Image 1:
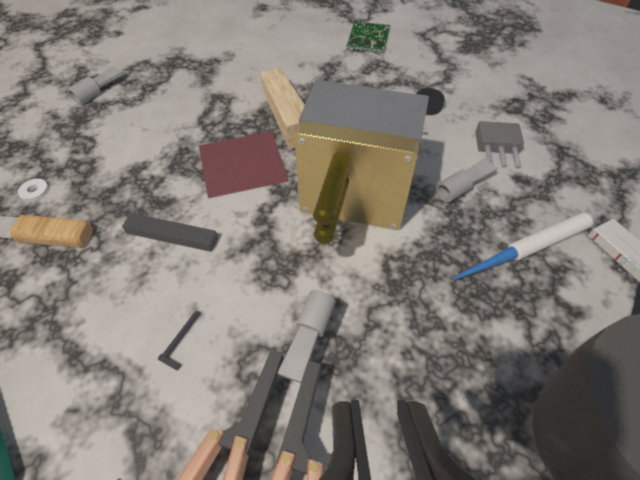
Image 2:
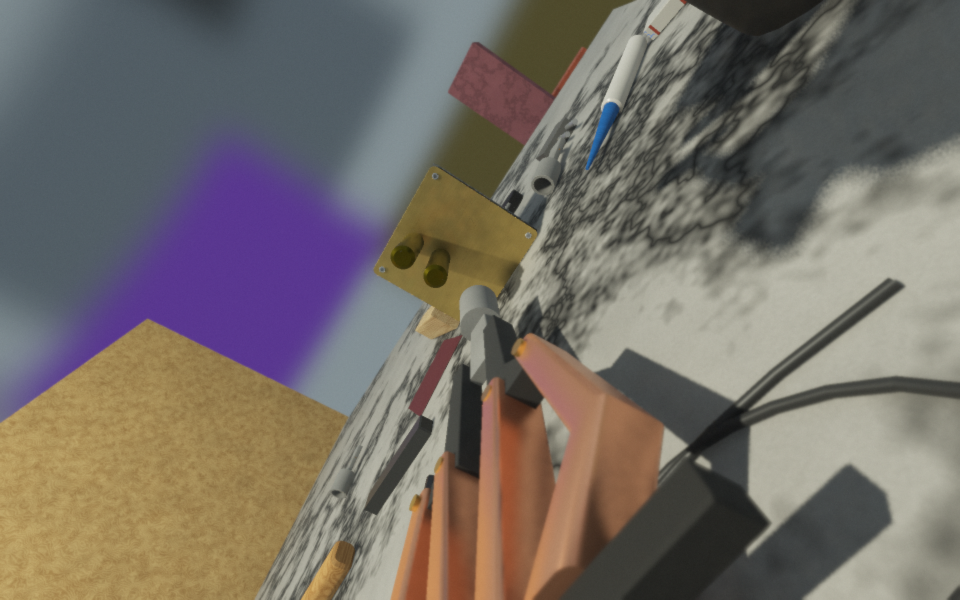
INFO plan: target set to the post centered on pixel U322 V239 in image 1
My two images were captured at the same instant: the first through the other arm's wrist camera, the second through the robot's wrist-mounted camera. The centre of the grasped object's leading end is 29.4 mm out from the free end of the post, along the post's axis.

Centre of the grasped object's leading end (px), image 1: (322, 296)
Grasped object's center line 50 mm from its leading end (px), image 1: (293, 369)
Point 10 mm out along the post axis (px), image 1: (318, 251)
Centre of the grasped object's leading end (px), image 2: (478, 301)
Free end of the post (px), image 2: (435, 277)
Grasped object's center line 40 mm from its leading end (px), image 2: (483, 345)
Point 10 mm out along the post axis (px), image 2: (433, 281)
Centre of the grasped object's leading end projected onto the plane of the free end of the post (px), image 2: (476, 286)
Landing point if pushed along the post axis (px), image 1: (332, 260)
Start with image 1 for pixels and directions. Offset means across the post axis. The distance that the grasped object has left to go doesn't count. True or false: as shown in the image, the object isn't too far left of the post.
True
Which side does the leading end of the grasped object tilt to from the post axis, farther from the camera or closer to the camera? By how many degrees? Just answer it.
Closer, 7°
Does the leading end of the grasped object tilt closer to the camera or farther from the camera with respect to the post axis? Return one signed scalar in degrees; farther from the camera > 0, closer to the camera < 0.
-7
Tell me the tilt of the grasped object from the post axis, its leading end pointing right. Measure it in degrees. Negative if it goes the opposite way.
+6
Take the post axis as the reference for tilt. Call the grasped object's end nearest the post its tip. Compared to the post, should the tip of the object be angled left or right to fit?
Left.
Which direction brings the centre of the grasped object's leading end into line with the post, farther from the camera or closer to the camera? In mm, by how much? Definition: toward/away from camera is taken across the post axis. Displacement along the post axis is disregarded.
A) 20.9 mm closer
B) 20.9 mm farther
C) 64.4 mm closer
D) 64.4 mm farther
A
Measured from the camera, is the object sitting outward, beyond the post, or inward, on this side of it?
Outward
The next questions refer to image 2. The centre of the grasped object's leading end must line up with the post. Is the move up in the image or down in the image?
Up
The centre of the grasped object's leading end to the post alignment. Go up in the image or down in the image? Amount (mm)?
Up, 5.4 mm
